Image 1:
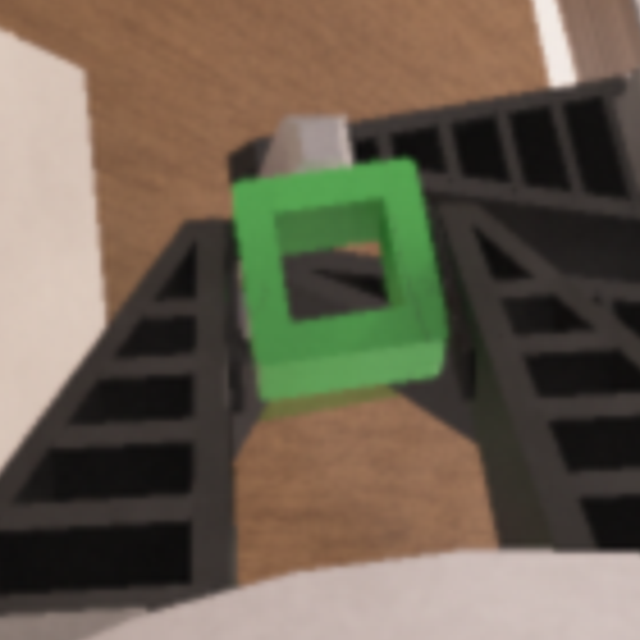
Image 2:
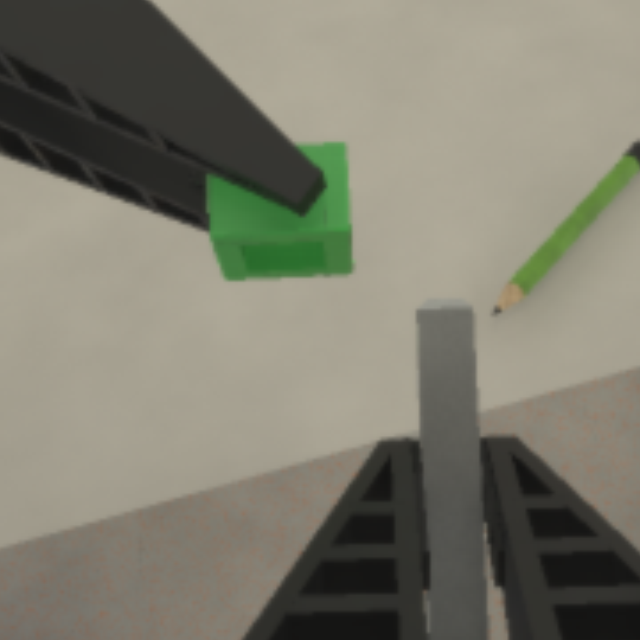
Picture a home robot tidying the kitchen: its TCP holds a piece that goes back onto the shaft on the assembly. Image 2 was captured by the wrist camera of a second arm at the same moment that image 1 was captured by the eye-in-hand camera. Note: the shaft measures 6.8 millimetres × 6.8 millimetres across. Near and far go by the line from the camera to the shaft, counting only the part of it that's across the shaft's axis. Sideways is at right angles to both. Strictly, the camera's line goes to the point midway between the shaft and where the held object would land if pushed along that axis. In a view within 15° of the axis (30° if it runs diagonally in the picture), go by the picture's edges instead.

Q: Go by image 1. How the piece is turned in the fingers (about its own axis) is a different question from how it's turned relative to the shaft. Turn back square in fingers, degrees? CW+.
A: +5°
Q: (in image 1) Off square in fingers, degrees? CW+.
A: -5°
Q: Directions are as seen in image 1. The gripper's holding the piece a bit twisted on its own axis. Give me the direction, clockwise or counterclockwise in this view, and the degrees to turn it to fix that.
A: Clockwise, 5°
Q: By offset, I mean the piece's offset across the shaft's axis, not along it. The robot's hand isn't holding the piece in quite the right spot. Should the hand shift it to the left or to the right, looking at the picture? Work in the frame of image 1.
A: It should shift it to the left.
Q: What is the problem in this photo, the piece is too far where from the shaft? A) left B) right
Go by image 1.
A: B
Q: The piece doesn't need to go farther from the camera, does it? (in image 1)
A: Yes, it does.
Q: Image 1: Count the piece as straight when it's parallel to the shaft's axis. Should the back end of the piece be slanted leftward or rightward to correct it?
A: It should be slanted rightward.
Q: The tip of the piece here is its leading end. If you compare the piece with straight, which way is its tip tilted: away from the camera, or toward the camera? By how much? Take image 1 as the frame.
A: Away from the camera, 7 degrees
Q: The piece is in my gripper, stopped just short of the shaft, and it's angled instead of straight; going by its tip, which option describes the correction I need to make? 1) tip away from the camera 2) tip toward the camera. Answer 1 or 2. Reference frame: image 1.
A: 2
